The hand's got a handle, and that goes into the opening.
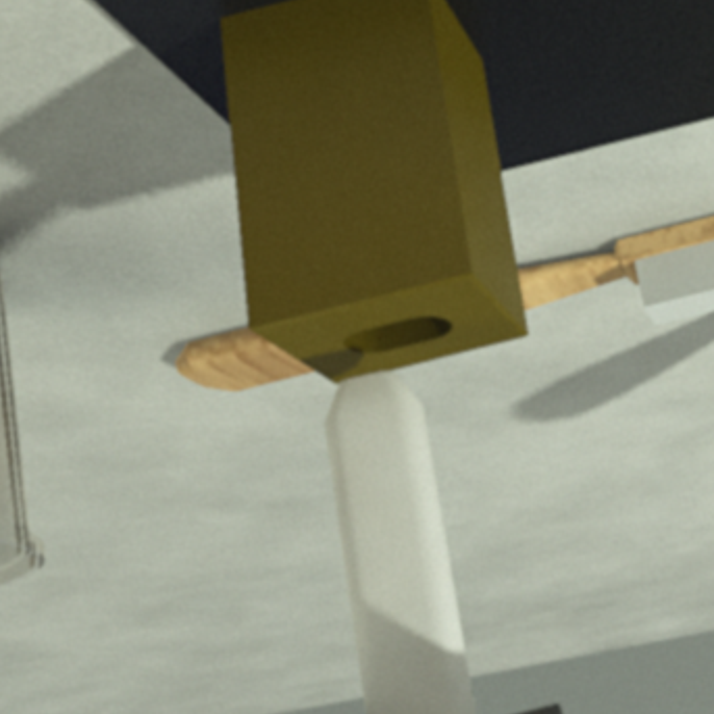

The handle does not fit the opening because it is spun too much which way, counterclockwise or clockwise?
clockwise
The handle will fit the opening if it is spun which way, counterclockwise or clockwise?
counterclockwise
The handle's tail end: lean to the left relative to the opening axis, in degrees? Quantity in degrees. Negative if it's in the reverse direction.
-1.7
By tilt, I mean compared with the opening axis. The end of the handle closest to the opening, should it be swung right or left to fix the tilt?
It should be swung right.
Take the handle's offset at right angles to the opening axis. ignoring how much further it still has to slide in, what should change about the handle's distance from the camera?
make it closer
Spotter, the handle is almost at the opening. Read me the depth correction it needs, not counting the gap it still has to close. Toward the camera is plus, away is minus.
+1.4 mm
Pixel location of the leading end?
(368, 379)
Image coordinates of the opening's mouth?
(398, 335)
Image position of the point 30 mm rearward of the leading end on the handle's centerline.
(413, 662)
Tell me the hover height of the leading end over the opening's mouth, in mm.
4.2 mm
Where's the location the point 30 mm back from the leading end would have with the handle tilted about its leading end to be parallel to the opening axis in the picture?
(403, 662)
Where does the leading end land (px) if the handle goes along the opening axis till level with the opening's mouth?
(364, 343)
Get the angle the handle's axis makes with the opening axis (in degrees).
2.4 deg
